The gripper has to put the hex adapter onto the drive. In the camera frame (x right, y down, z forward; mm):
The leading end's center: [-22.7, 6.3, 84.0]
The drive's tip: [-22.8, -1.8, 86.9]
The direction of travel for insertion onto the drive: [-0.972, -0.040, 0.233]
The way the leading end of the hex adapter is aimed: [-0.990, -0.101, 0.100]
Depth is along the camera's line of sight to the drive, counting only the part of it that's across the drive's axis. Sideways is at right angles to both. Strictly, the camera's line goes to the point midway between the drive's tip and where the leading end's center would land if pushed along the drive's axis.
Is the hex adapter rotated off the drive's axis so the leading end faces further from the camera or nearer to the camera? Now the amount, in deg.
8° nearer
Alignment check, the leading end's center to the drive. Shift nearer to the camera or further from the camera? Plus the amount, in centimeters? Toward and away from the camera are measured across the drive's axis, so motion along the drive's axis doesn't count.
0.24 cm further
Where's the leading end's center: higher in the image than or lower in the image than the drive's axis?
Lower
